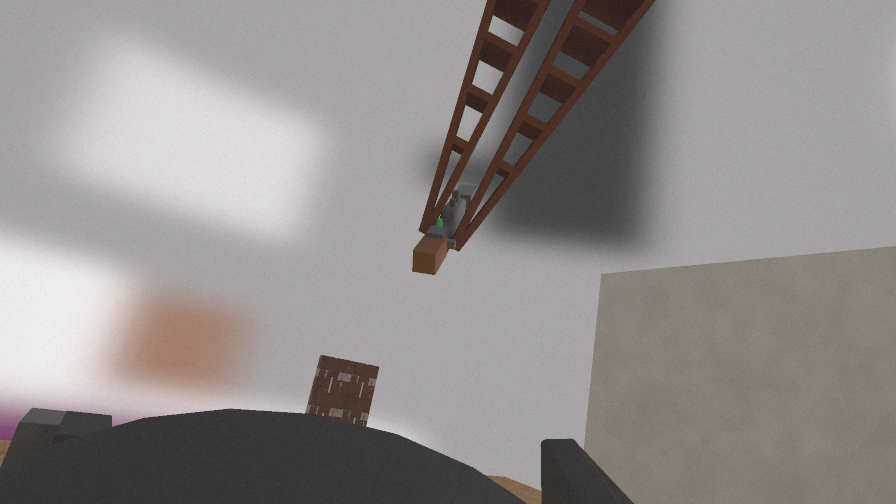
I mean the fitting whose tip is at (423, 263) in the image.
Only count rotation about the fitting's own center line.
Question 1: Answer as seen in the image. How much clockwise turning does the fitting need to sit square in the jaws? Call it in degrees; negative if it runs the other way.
22
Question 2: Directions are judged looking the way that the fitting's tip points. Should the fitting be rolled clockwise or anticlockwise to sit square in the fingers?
Anticlockwise
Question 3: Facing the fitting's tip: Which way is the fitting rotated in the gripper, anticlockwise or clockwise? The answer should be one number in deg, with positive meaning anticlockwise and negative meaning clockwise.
22
